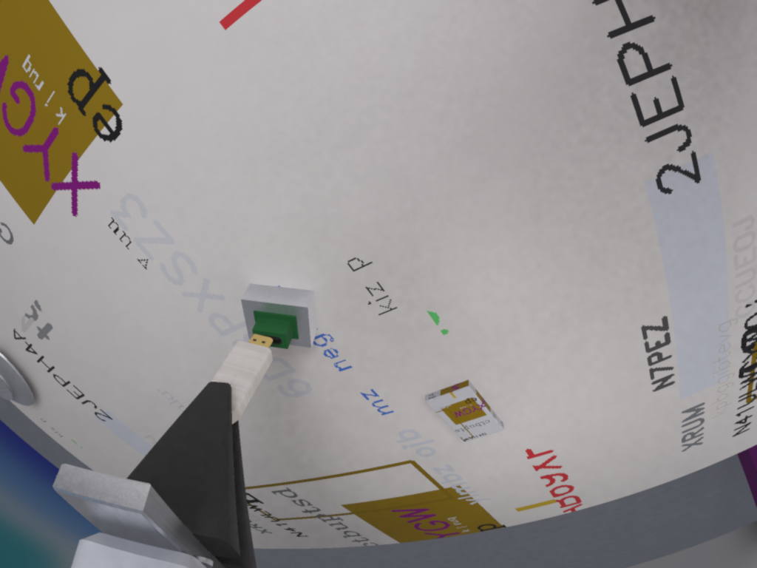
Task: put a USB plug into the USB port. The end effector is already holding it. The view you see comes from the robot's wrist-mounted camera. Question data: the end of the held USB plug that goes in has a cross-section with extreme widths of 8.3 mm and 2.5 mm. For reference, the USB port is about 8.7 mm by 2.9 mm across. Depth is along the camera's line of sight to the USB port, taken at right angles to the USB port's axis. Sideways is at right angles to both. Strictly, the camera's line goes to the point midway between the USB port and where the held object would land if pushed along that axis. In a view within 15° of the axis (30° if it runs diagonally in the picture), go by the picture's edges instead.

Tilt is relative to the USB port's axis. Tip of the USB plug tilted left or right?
Right
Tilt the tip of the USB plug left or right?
Left
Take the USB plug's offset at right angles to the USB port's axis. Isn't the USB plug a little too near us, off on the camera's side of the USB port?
Yes
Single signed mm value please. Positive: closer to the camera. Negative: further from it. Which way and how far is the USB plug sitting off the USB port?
5
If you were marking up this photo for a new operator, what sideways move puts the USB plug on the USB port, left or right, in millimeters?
Right, 3 mm
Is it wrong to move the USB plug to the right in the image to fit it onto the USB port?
No
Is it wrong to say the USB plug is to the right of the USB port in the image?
Yes
